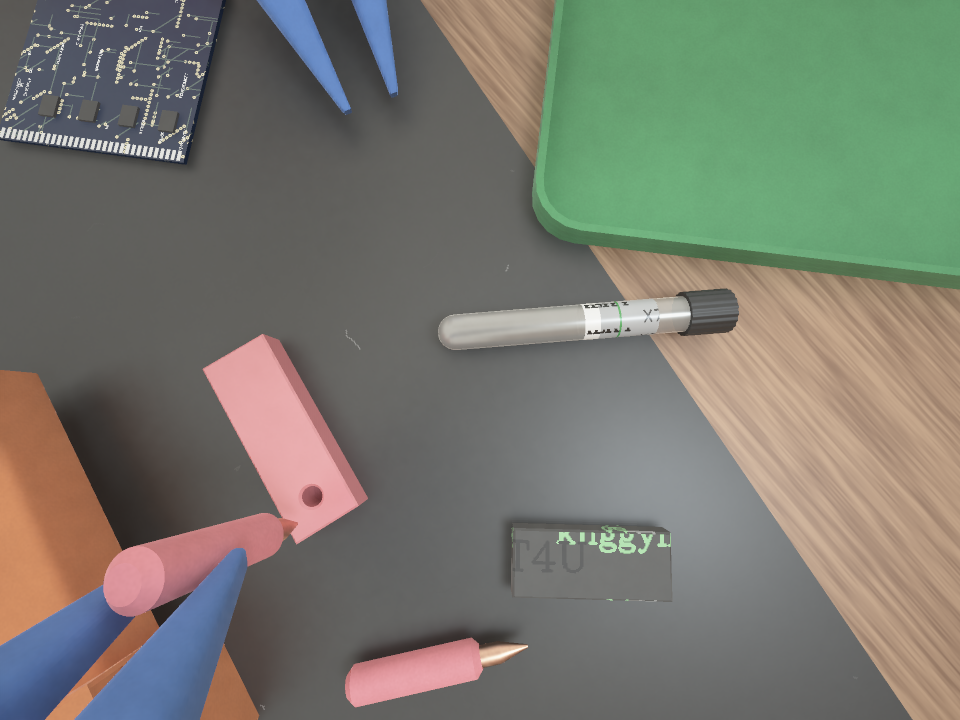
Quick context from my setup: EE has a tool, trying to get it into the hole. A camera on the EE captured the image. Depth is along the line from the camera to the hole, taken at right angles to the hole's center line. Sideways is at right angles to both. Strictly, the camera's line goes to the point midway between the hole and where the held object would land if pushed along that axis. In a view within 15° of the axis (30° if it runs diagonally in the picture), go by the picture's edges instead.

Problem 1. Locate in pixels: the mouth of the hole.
(311, 496)
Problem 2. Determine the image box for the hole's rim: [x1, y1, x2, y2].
[301, 486, 321, 507]
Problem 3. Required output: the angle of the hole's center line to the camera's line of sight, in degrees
22.9
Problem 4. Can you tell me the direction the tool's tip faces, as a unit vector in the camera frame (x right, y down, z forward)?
[0.09, 0.20, 0.98]
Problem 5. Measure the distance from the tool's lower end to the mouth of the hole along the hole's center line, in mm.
7.0
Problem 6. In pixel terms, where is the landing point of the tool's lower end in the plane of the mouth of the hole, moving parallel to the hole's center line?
(306, 517)
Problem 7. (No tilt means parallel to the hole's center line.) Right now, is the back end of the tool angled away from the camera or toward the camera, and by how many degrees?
Away from the camera, 2.4 degrees
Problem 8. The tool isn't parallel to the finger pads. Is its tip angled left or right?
Right
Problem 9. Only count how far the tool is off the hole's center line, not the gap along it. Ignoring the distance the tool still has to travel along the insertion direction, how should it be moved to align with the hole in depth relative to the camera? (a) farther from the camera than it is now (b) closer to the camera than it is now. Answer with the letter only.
b
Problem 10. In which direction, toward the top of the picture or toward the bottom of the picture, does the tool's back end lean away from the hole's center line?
Up
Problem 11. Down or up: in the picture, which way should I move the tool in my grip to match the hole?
up
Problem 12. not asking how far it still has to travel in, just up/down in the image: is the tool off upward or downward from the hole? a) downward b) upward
a
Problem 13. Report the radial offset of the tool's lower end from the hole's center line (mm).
5.9
